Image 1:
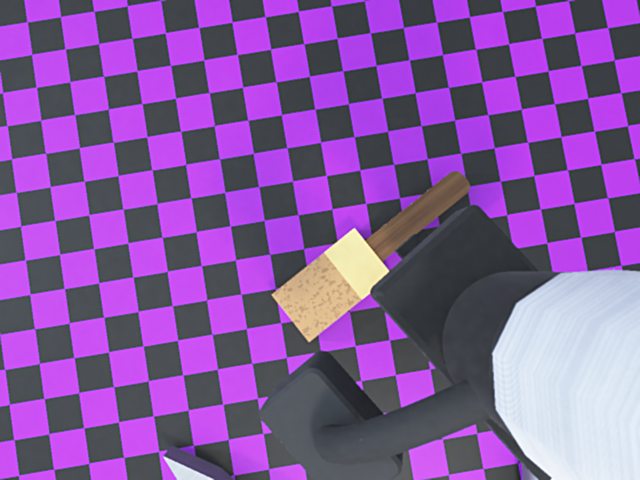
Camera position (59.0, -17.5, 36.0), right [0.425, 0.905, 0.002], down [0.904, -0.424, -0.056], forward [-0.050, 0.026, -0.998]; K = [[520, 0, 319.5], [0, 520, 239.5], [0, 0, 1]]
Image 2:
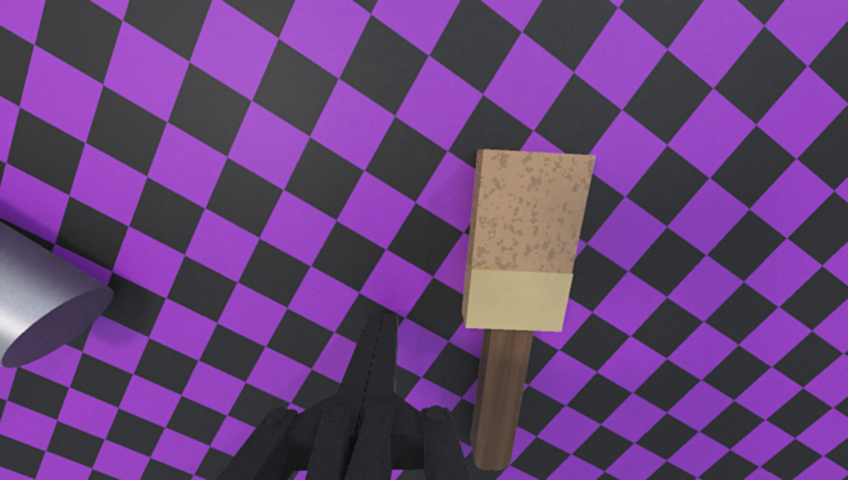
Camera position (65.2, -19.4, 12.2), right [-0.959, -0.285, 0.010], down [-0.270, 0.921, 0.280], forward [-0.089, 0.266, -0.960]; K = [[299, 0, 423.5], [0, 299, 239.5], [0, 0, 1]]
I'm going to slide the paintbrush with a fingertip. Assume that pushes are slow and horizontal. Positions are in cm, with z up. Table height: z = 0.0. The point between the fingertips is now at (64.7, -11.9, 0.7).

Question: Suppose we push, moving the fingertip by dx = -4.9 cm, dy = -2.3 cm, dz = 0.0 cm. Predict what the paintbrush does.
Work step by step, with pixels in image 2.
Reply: The push goes from (383, 325) to (508, 308).
In image 2, it goes mostly right.
The center of mass is at (511, 307).
The push's line passes through the center of mass.
Pushing right, through the center of mass, slides it with almost no turn.
Answer: It slides along with almost no turn.
